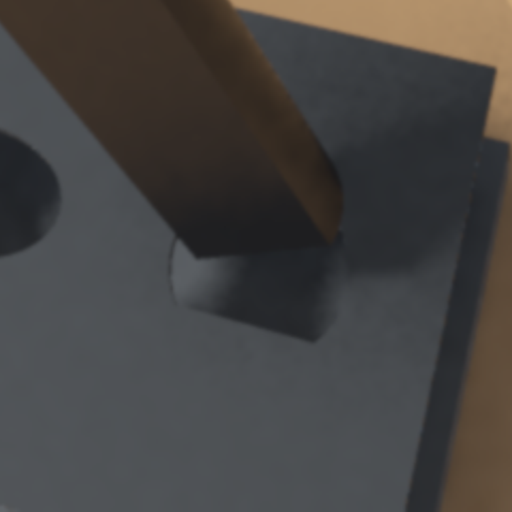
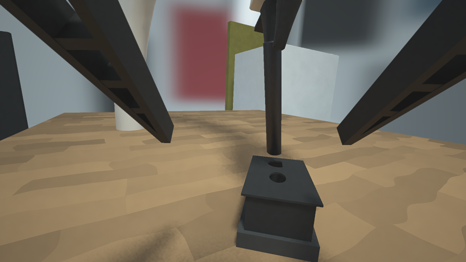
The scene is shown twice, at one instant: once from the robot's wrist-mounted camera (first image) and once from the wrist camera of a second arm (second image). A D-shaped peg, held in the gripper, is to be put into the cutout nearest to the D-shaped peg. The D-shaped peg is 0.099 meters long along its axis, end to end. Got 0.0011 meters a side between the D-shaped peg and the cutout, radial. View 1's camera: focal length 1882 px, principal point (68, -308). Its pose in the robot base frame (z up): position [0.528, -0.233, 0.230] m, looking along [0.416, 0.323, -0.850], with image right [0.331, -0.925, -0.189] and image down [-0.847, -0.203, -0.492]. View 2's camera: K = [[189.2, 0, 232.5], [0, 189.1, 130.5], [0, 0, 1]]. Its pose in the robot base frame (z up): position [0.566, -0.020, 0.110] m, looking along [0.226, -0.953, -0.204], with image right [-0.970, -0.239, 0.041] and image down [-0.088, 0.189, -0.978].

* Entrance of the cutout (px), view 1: (258, 267)
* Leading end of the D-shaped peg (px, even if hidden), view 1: (264, 211)
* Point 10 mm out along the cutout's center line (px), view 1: (247, 242)
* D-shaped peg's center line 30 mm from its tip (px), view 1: (157, 63)
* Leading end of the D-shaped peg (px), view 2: (274, 151)
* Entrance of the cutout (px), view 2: (276, 163)
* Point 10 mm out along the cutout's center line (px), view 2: (277, 154)
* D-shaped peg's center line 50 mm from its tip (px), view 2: (274, 102)
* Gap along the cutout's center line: 11.6 mm
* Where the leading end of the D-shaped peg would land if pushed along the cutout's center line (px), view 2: (273, 163)
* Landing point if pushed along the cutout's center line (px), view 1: (276, 241)
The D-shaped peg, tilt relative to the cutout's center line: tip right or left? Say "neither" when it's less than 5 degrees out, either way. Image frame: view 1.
Right
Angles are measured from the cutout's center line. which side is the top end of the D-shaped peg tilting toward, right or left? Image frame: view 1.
left
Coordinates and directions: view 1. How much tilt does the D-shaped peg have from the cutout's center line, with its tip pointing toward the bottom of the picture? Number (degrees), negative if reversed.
+9
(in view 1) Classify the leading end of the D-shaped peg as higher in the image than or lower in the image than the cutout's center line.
Higher
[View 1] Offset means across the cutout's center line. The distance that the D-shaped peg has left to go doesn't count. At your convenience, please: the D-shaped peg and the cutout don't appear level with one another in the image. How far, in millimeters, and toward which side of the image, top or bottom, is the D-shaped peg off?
Toward the top, 2.4 mm
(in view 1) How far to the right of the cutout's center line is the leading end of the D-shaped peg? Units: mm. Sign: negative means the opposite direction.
+1.9
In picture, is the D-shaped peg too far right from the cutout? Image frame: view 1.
Yes
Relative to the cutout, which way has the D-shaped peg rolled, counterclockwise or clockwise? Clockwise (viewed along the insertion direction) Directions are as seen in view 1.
Counterclockwise
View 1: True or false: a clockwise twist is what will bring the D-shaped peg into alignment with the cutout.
True
